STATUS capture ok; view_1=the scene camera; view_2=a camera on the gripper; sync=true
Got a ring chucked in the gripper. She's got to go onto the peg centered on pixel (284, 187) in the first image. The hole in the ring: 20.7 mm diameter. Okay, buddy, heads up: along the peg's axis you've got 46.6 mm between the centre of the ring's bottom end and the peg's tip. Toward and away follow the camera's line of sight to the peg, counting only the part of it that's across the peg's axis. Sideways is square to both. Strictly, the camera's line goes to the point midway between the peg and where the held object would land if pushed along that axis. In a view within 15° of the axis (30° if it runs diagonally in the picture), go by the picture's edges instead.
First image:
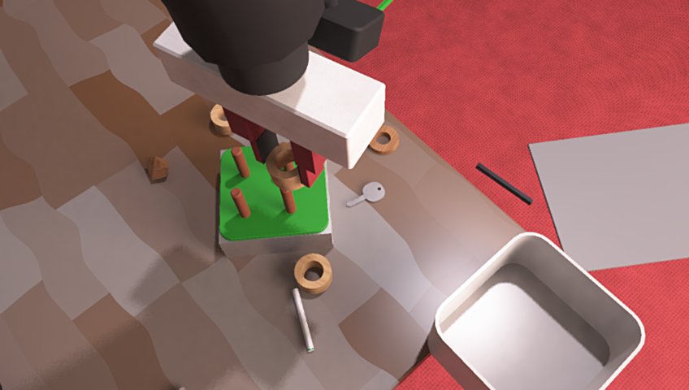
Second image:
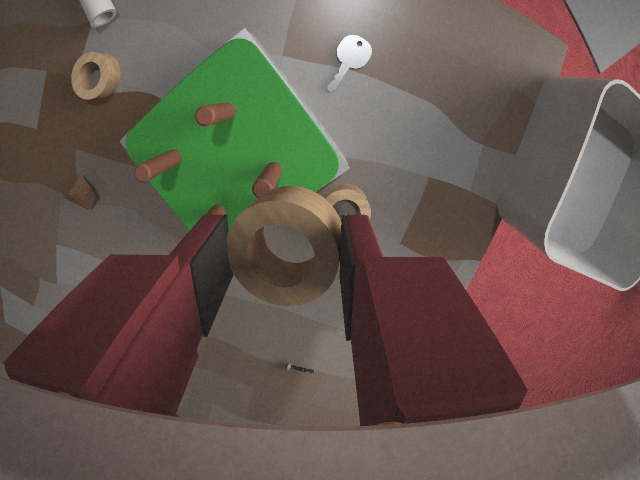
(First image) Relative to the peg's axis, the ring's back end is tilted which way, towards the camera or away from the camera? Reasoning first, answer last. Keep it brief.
Leading end at [292, 172]
10 mm back along its center line: [289, 165]
If it were straight, that would be at [291, 165]
The difference has a component of 1.2 px away from the camera
At about 1.1 px/mm, that's 1.2 / 1.1 = 1.1 mm
Its back end leans asin(1.1 / 10) = 6° that way, so its leading end points towards the camera
Final answer: away
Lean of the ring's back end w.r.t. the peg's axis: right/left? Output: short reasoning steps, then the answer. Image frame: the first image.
Leading end at [292, 172]
10 mm back along its center line: [289, 165]
If it were straight, that would be at [291, 165]
The difference has a component of 1.4 px left
At about 1.29 px/mm, that's 1.4 / 1.29 = 1.1 mm
Its back end leans asin(1.1 / 10) = 6° that way, so its leading end points right
Final answer: left
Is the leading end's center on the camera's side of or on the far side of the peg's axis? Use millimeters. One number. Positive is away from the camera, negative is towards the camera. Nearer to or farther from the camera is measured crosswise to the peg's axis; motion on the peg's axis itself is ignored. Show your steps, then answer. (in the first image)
The first image: leading end at [292, 172], peg at [284, 187]
The second image: leading end at [292, 235], peg at [262, 189]
Let g be the gap along the axis, d the offset away from the first image's camera, and s the offset to the right in the first image
s ≈ 9.6 mm
In the first image it looks 9.9 mm out along the axis: 0.49 g + 0.87 d - 0.02 s = 9.9
In the second image it looks 16.6 mm across the axis (right is positive): -0.98 d + 0.21 s = 16.6
Solving: g = 47.0 mm, d = -14.9 mm
Final answer: -14.9
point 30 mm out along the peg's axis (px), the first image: [280, 170]
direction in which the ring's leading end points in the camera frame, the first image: [0.17, 0.52, 0.83]
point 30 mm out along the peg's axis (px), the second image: [250, 210]
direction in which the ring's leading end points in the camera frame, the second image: [0.15, -0.40, 0.90]
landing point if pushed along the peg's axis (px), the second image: [299, 196]
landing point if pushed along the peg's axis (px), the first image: [299, 199]
